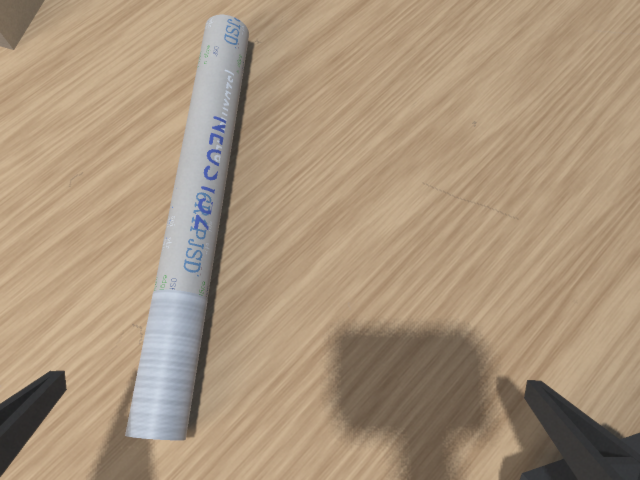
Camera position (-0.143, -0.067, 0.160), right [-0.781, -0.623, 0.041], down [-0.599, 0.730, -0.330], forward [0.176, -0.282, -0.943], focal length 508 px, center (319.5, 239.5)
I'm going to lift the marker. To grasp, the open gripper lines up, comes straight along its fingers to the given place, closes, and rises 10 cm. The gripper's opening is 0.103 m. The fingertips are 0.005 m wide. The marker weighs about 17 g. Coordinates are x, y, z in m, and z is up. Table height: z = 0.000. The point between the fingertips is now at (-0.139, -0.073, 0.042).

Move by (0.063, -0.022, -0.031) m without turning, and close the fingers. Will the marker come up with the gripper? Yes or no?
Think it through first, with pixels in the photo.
Open fingertips: (21, 200) and (351, 210)
Their height above the table: 0.012 m
Way in: clear.
The fingers overlap it by 0.007 m from their tips.
Width at the pads: 0.015 m
Once gripped, the pads press on it about 15° from head-on.
Weight: about 17 g
Center of mass: (196, 206)
The pads can hold that.
Answer: Yes

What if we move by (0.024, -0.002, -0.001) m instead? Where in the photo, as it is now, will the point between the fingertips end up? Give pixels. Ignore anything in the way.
(225, 309)

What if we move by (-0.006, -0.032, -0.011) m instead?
(394, 302)
